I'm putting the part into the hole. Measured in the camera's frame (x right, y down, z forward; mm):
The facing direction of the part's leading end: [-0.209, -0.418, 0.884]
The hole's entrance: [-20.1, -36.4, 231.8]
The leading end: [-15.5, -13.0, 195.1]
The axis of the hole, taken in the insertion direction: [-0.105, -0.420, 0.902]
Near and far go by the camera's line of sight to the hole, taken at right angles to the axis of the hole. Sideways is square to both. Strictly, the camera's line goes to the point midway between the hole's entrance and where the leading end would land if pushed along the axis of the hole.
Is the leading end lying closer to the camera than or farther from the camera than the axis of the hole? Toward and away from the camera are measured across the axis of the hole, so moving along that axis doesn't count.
Farther
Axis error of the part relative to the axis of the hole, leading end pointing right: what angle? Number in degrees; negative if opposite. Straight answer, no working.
-6
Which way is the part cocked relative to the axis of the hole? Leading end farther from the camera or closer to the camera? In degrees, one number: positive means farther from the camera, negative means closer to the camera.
-1
